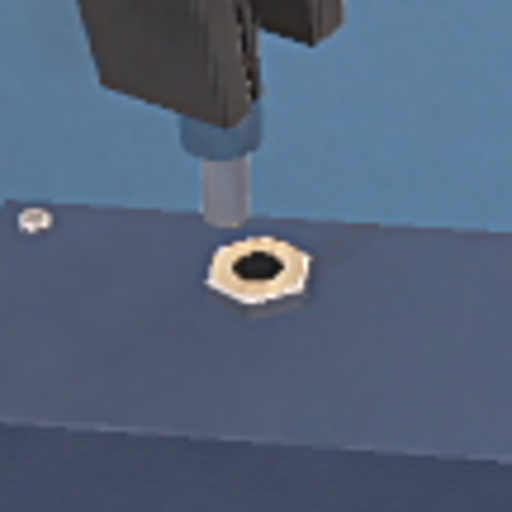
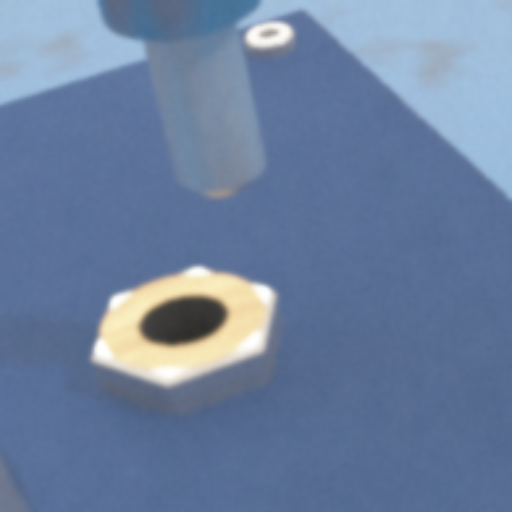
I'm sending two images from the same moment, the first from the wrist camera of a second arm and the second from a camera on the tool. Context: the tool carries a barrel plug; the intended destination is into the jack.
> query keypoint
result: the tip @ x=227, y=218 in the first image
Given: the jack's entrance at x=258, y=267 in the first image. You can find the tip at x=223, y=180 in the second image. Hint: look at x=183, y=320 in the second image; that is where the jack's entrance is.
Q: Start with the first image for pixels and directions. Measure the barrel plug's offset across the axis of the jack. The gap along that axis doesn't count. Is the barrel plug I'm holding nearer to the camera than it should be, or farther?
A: It's nearer than it should be.

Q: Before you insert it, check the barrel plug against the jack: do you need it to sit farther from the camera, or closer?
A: Farther
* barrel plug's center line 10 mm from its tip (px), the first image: x=222, y=144
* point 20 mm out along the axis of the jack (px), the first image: x=249, y=123
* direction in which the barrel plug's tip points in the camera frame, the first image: [0.02, 0.72, 0.70]
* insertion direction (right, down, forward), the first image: [0.02, 0.72, 0.70]
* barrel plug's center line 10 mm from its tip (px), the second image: x=187, y=20
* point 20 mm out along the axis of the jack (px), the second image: x=104, y=23
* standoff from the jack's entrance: 9.8 mm
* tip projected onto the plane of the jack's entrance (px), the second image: x=254, y=316
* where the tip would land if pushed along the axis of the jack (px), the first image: x=232, y=287

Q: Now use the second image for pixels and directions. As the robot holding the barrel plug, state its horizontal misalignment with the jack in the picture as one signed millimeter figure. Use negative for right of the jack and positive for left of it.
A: -4.6 mm

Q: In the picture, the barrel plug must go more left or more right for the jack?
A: More left
